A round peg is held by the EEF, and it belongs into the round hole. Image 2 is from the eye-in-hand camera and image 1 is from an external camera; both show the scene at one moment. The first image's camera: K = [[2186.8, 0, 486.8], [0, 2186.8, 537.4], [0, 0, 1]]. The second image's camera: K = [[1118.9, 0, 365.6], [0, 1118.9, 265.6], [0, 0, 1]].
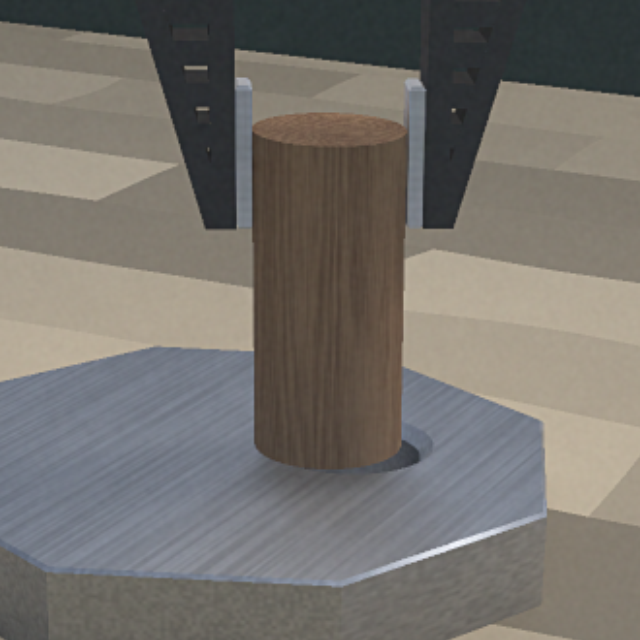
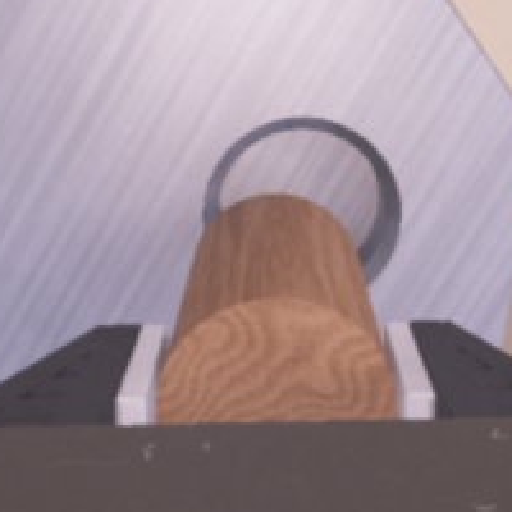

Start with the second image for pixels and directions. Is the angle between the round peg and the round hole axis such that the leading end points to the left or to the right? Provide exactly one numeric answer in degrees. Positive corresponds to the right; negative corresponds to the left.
+1
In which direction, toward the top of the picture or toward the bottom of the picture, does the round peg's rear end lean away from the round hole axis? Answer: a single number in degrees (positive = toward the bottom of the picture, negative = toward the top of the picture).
0
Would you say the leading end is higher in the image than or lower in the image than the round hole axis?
Lower
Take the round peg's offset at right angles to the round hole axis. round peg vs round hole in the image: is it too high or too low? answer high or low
low
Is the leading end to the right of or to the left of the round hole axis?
Left
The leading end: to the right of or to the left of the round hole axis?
Left
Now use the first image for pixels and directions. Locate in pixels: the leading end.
(328, 442)
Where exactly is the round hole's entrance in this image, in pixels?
(348, 442)
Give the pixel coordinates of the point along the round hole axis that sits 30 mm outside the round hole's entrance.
(353, 247)
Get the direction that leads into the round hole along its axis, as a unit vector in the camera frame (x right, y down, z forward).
[-0.05, 0.92, 0.39]
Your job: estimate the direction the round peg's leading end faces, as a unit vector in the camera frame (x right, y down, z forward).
[-0.03, 0.92, 0.39]
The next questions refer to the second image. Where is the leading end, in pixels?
(276, 275)
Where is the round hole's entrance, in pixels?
(303, 215)
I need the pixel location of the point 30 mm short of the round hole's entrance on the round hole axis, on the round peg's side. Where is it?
(314, 280)
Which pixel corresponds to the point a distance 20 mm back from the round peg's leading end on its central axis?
(276, 323)
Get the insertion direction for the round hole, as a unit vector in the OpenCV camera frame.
[-0.09, -0.26, 0.96]
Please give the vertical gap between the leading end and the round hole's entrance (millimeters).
3
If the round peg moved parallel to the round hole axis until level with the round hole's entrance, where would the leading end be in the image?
(275, 269)
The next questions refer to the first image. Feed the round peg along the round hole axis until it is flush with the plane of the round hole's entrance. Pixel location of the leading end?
(327, 460)
